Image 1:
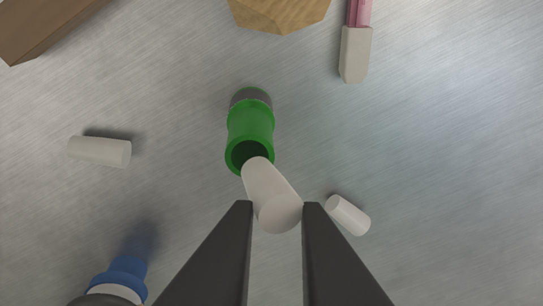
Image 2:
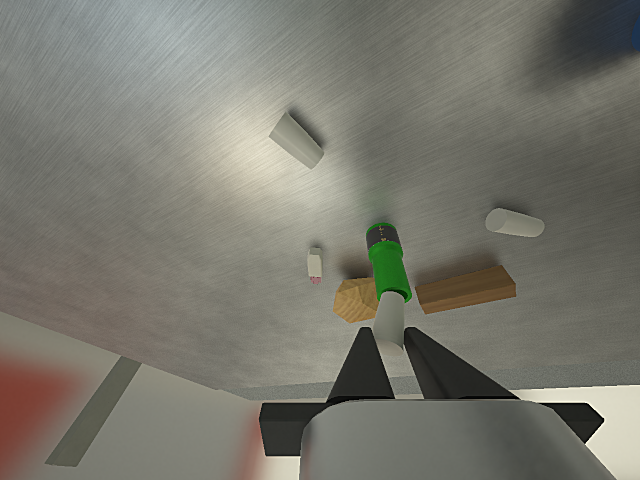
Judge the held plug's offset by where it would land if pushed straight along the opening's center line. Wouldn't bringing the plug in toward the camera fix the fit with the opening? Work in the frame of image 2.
No
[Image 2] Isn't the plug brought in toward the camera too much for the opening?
Yes
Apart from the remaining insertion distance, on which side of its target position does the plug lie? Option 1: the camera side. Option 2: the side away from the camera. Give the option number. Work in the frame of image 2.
1
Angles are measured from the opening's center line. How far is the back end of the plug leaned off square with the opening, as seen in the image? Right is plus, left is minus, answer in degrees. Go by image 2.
-16°
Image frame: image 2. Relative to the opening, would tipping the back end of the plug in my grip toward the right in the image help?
Yes
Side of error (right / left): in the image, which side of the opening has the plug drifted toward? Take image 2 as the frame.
Left
